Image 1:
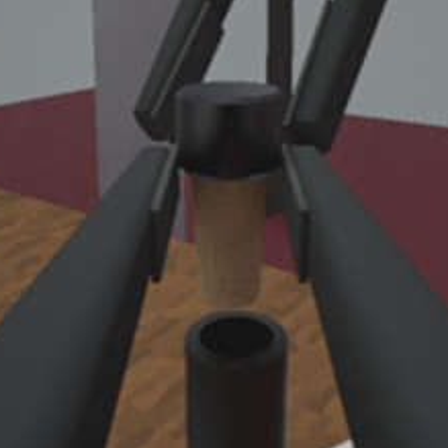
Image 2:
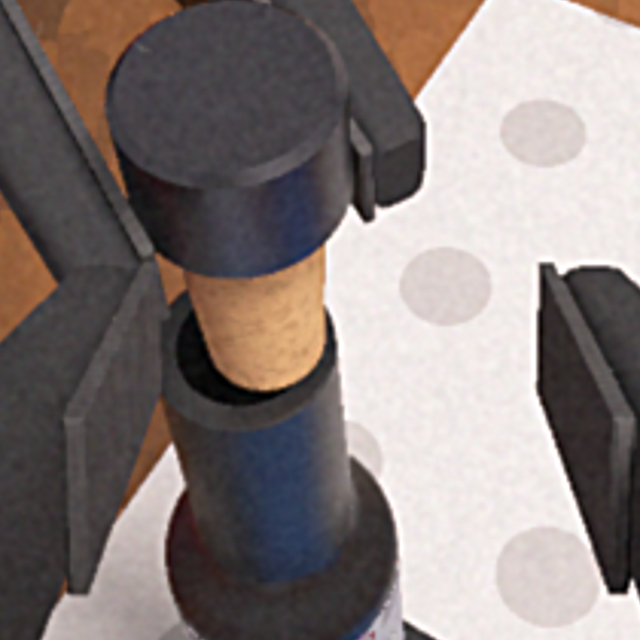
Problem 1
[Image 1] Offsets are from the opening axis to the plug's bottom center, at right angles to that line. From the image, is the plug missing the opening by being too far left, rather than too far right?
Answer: Yes

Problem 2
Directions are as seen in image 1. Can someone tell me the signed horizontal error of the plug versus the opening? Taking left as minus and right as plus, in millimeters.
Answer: -1 mm

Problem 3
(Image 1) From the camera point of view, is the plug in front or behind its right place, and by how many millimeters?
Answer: Behind, 4 mm

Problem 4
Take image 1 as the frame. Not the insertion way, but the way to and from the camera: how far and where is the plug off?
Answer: 4 mm too far from the camera

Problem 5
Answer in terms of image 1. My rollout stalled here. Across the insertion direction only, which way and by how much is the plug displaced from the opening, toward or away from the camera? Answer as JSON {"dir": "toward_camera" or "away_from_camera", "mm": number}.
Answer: {"dir": "away_from_camera", "mm": 4}
